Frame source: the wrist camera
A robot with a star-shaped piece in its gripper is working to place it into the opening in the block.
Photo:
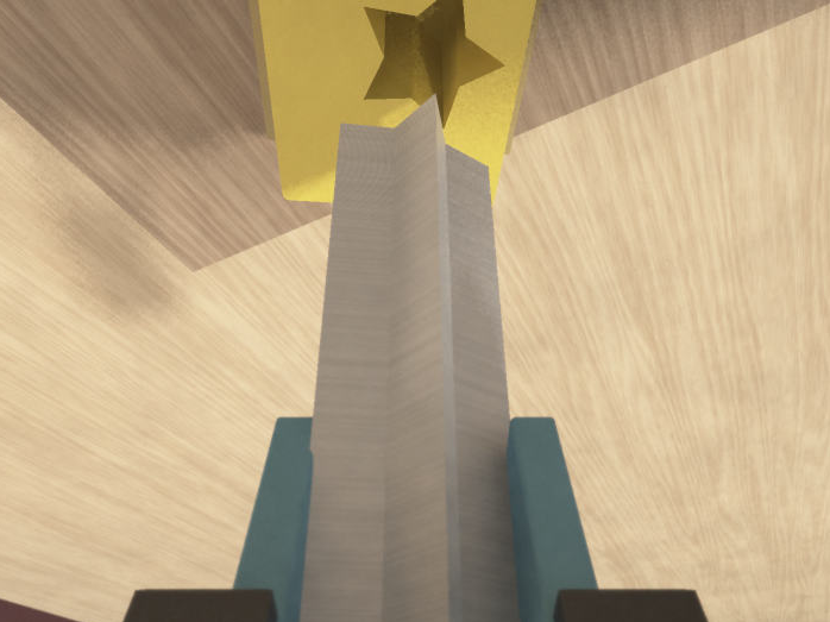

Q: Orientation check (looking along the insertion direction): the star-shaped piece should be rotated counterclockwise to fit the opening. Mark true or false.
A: False

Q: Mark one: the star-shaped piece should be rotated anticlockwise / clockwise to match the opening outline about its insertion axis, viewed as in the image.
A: clockwise

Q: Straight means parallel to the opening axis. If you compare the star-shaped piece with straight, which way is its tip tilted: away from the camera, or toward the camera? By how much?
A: Away from the camera, 2.1 degrees

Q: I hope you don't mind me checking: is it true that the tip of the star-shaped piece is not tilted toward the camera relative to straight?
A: Yes

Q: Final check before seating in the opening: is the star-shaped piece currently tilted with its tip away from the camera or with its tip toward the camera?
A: It is tilted with its tip 2.1° away from the camera.

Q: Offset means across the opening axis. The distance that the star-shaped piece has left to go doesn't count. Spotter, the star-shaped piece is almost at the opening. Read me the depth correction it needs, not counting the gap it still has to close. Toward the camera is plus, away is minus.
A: +1.9 mm

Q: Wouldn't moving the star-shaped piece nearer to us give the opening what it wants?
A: Yes

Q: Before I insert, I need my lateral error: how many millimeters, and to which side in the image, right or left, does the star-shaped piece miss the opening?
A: 5.5 mm, left

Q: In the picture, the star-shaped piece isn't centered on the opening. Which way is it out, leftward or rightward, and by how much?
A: Leftward, 5.5 mm
